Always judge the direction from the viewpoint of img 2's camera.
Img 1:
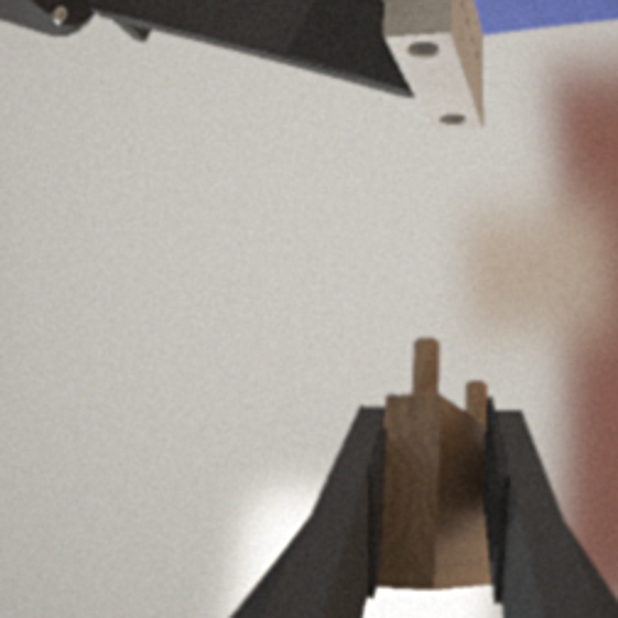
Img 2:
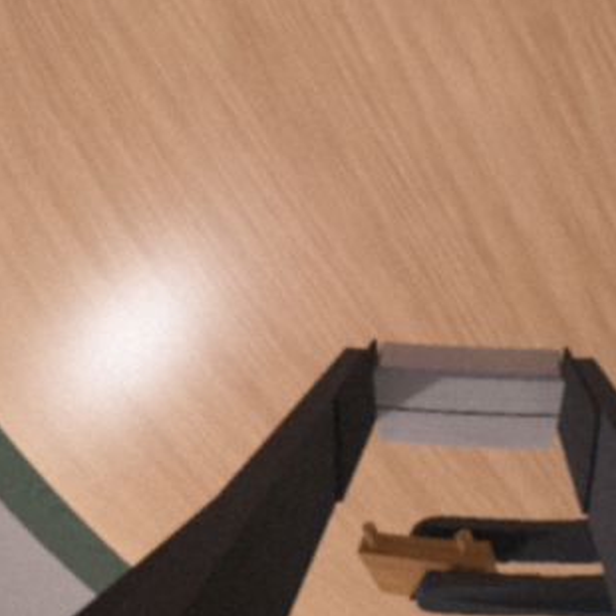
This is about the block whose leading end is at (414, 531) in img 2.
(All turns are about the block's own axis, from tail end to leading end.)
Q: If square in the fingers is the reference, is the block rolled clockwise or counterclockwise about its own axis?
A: clockwise
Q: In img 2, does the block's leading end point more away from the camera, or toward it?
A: toward
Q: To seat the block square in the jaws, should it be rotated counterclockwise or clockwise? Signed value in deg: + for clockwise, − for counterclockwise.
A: -19
